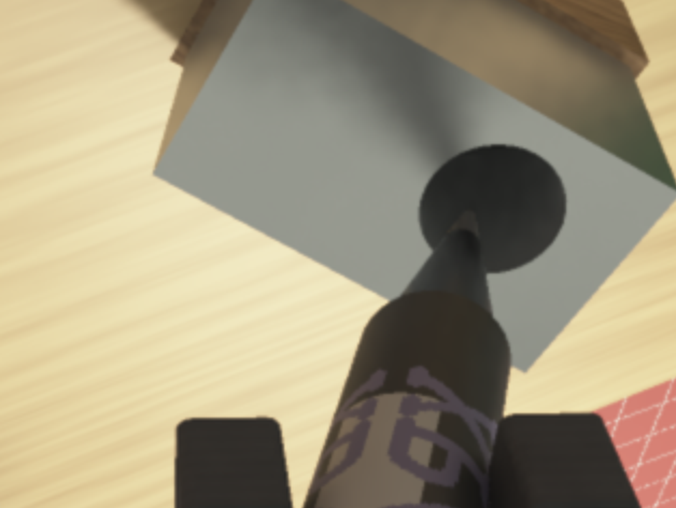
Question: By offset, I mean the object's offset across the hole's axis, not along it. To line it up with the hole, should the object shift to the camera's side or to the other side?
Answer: the other side
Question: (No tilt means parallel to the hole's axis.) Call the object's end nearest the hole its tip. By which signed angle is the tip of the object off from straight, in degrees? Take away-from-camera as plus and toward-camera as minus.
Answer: +5°
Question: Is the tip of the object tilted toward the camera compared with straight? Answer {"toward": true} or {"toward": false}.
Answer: {"toward": false}
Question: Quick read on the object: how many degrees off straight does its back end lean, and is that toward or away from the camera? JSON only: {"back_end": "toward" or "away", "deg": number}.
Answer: {"back_end": "toward", "deg": 5}
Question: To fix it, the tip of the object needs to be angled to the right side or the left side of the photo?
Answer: It needs to be angled to the left side.
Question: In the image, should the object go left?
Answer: No
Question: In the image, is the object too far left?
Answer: Yes
